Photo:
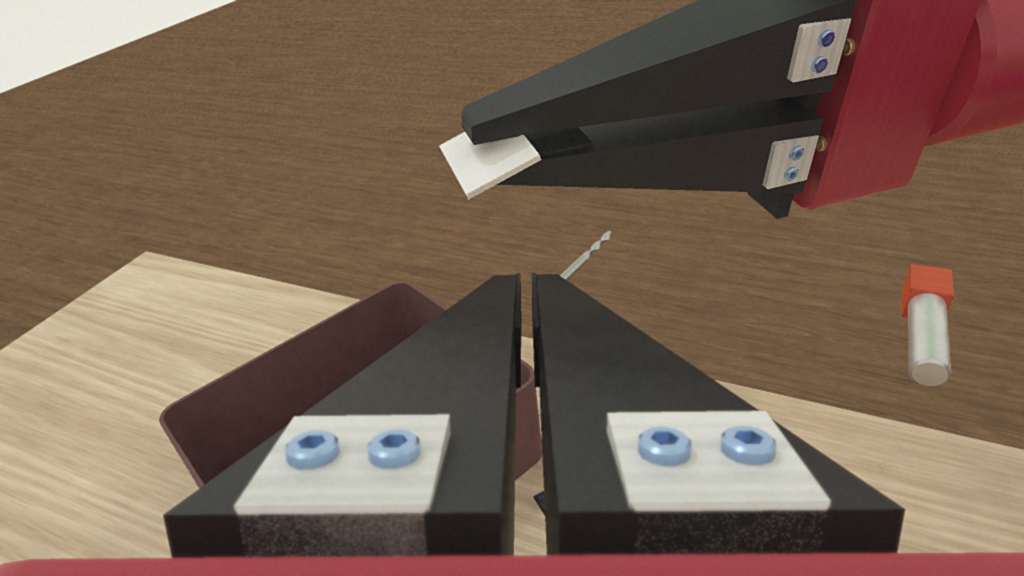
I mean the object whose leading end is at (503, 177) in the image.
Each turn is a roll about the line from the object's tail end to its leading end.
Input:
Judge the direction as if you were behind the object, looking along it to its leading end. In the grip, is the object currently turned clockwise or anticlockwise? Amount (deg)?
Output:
19 degrees clockwise
